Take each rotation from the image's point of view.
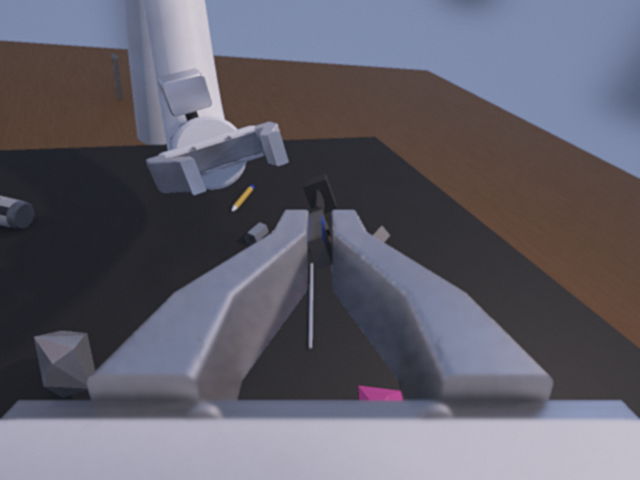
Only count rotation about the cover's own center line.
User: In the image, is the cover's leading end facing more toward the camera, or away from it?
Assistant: away
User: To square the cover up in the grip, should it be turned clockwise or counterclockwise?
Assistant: clockwise
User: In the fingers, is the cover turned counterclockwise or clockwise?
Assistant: counterclockwise
